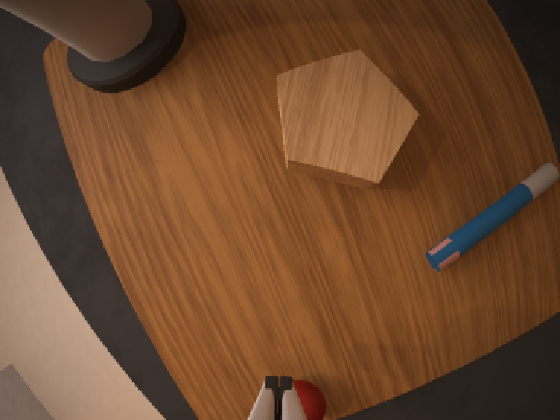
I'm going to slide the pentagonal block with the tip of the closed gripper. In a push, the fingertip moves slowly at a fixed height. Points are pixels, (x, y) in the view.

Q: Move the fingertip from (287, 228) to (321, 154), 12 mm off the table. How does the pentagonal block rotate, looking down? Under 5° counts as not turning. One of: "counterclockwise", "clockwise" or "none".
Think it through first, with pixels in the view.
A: In the view, it goes mostly up.
The center of mass is at (340, 121).
The push's line passes through the center of mass.
Pushing up, through the center of mass, slides it with almost no turn.
Answer: none
